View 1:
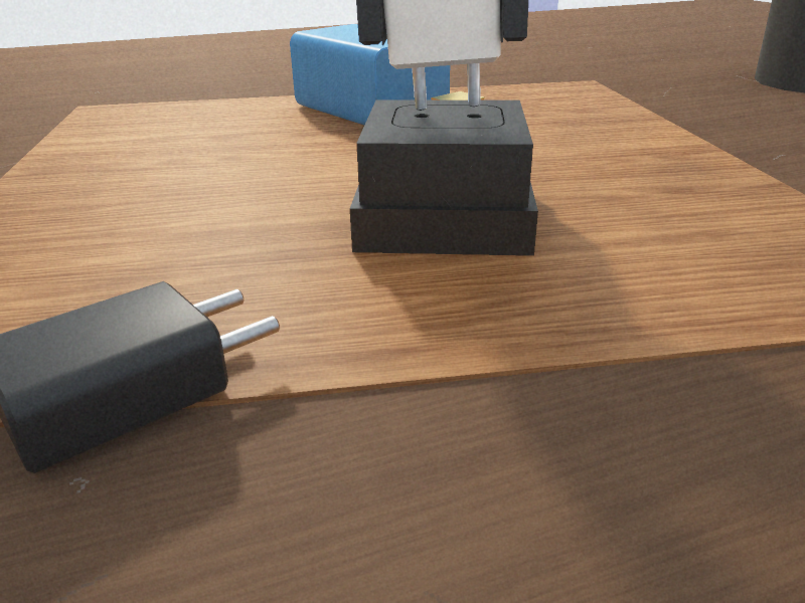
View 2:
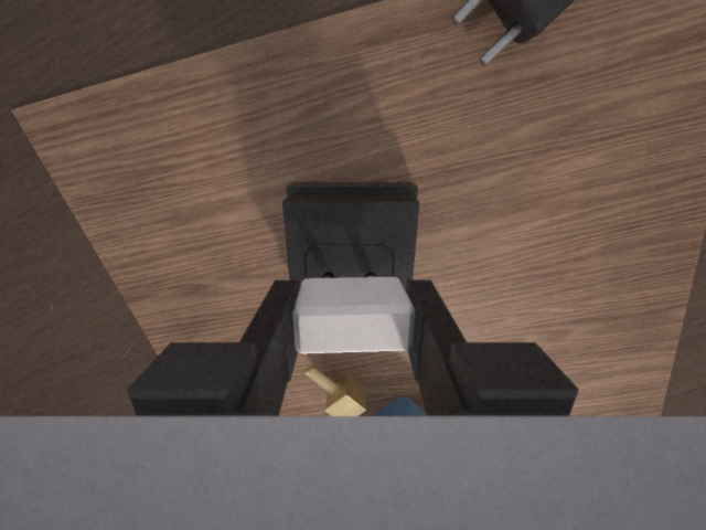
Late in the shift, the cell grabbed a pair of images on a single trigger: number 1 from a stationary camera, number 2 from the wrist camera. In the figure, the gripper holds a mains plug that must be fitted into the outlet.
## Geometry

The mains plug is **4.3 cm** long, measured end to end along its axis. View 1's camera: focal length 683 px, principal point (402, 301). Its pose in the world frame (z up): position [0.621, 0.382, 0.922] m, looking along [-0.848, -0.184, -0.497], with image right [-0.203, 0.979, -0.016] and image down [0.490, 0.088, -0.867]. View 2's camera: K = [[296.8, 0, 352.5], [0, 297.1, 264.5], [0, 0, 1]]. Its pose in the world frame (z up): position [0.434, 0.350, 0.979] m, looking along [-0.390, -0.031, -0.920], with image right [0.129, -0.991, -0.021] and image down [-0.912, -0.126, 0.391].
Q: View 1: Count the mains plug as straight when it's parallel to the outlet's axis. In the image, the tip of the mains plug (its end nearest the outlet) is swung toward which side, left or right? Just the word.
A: right
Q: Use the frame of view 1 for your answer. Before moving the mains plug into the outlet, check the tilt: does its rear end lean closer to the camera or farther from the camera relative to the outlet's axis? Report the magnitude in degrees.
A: 3.9 degrees closer
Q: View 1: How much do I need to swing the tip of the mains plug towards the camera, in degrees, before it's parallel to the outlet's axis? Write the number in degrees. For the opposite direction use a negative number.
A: 3.9
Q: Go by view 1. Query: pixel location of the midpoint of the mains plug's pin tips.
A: (447, 107)
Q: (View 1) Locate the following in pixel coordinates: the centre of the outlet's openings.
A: (448, 115)
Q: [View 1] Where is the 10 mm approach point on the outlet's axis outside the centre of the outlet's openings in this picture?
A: (448, 87)
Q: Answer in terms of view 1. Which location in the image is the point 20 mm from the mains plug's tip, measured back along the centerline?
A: (444, 49)
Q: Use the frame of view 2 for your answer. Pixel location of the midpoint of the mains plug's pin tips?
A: (349, 280)
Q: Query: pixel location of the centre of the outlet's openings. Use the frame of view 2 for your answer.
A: (349, 277)
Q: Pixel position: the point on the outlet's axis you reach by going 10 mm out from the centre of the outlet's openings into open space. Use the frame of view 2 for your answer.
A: (348, 287)
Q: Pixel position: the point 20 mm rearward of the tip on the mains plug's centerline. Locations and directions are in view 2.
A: (351, 299)
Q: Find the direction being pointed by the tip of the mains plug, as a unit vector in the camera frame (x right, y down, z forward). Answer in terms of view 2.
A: [-0.05, -0.33, 0.94]
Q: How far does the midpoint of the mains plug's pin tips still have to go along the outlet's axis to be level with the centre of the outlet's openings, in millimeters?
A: 3.2 mm
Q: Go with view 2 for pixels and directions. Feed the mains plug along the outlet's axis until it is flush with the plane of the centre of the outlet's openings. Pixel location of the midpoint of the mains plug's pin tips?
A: (349, 277)
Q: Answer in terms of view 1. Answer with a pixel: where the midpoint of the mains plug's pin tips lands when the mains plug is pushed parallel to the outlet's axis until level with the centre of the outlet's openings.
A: (447, 115)
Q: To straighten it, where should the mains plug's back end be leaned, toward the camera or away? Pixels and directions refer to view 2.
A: It should be leaned away from the camera.
